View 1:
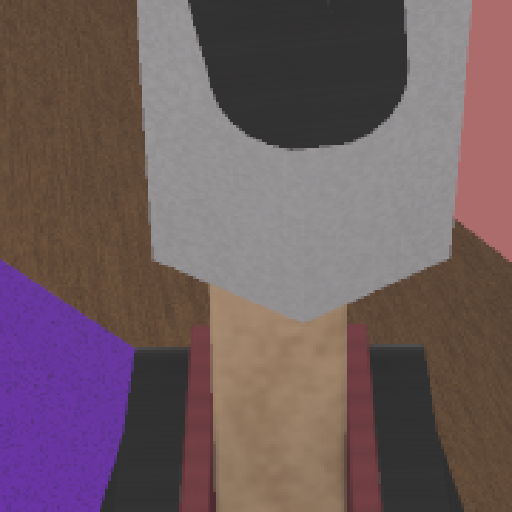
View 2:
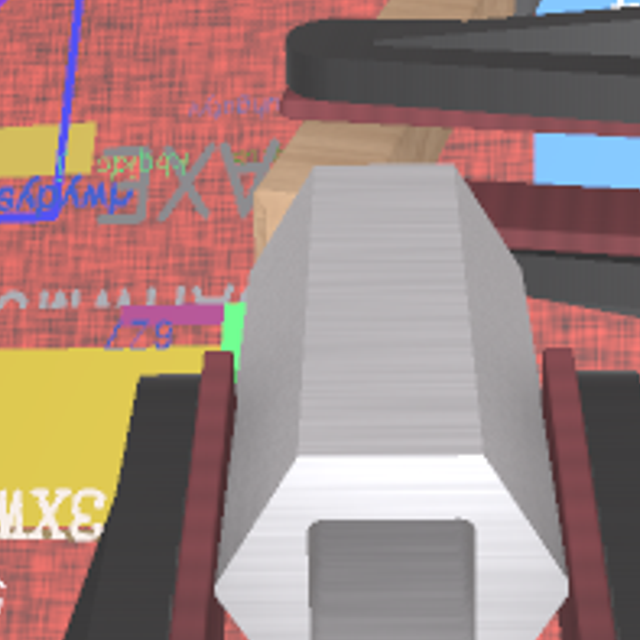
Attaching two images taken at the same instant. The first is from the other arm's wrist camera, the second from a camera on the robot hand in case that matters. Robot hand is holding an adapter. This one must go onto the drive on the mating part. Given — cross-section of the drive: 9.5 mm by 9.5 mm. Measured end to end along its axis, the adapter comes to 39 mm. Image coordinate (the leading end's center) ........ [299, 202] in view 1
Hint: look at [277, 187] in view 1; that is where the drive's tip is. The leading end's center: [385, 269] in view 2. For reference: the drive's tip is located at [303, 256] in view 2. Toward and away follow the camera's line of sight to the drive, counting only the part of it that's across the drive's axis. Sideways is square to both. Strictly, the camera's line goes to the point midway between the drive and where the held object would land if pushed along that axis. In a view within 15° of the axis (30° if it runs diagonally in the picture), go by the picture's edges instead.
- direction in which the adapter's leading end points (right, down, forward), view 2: [0.01, -0.35, 0.94]

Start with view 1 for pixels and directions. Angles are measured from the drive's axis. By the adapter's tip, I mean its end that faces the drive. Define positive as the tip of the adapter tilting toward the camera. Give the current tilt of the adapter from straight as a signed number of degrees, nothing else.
-15

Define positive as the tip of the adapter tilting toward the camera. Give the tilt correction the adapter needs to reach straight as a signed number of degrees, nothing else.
15
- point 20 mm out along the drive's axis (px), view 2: [223, 387]
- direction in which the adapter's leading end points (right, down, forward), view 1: [0.01, 0.82, 0.58]
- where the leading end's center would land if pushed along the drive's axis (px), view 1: [299, 243]
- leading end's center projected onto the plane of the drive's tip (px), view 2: [394, 251]

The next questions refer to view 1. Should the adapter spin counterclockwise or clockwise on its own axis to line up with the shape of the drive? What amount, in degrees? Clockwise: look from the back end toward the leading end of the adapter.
0°
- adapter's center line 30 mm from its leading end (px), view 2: [390, 497]

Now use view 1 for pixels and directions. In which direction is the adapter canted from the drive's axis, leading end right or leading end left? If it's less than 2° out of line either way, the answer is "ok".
ok

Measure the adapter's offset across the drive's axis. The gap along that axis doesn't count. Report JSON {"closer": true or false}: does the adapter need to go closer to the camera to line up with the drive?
{"closer": false}

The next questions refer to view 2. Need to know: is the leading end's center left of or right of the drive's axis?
right
